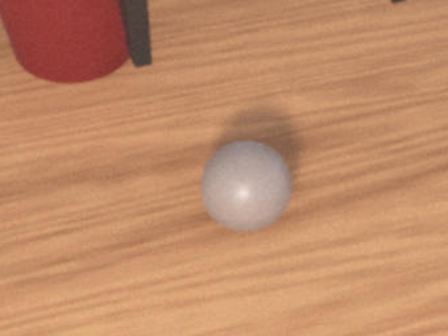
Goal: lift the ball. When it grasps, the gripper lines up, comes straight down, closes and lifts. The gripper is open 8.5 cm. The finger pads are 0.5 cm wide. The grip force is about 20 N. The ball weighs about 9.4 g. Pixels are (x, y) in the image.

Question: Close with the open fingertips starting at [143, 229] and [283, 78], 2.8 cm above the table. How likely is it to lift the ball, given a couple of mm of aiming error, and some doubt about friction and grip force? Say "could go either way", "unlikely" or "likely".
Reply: unlikely
